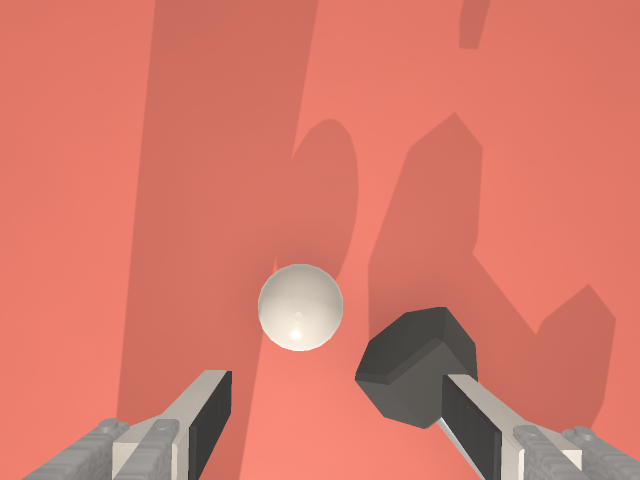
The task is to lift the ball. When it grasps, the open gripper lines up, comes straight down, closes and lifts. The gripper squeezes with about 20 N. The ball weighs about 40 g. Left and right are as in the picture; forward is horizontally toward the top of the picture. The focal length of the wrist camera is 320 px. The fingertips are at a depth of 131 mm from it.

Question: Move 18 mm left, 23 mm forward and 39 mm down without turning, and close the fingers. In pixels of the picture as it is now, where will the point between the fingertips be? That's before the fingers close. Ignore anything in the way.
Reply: (298, 315)

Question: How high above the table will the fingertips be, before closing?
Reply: 46 mm

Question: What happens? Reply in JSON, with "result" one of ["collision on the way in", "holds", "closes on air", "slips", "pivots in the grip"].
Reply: {"result": "slips"}
